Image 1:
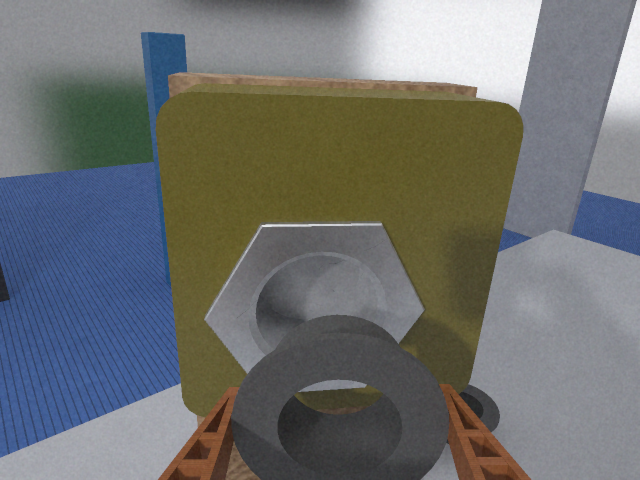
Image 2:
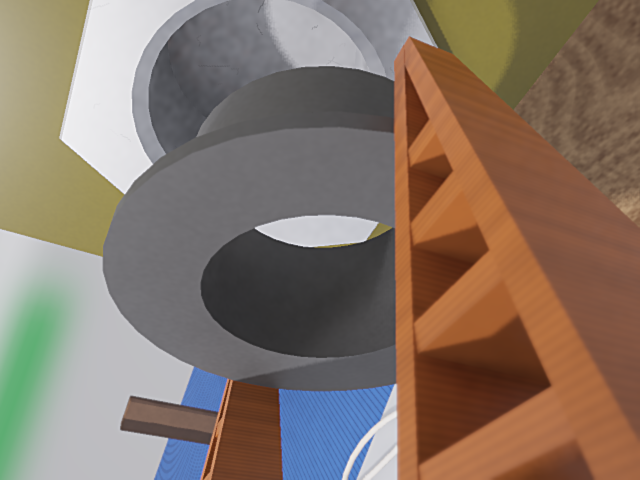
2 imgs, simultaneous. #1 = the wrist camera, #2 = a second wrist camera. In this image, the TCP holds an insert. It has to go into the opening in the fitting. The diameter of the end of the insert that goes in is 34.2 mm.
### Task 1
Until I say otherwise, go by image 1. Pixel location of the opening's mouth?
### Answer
(318, 315)
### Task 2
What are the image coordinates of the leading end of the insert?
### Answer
(338, 373)
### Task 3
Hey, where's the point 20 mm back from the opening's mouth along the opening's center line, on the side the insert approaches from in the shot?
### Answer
(331, 361)
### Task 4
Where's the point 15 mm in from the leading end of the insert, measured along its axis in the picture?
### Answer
(339, 418)
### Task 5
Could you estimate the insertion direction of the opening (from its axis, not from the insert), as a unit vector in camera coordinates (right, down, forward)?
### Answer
[-0.14, -0.38, 0.91]
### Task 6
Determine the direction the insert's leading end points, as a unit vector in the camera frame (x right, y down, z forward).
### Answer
[0.02, -0.38, 0.93]
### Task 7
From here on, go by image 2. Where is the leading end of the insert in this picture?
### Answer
(323, 182)
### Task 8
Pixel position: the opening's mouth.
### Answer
(264, 121)
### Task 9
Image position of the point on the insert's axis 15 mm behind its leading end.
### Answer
(323, 274)
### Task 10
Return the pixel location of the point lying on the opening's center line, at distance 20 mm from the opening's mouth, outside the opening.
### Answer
(265, 200)
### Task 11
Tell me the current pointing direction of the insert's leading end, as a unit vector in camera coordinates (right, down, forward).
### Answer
[0.00, -0.76, 0.65]
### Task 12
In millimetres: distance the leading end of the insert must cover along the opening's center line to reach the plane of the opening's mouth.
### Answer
16.0 mm
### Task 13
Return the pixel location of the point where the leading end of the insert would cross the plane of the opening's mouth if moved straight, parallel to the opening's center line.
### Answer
(314, 122)
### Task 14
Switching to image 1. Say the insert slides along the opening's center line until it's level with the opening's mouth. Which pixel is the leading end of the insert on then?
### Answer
(327, 336)
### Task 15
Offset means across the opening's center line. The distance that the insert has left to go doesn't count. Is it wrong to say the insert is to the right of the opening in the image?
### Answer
No
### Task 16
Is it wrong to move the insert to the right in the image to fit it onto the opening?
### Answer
Yes
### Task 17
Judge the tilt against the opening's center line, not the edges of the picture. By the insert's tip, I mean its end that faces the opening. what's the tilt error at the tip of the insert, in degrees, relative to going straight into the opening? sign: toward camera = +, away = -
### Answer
-3°
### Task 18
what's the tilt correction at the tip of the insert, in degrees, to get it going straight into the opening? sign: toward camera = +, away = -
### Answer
+3°
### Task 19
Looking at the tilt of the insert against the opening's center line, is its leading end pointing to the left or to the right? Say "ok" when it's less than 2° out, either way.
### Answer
right
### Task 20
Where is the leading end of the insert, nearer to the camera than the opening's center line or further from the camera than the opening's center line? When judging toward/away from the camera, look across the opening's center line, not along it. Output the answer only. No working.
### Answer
further
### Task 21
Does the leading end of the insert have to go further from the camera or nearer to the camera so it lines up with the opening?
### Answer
nearer
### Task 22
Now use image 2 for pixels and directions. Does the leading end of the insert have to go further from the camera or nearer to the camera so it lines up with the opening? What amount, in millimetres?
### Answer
nearer, 0.9 mm
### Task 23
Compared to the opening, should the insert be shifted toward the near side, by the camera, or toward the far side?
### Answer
Toward the near side, 0.9 mm.
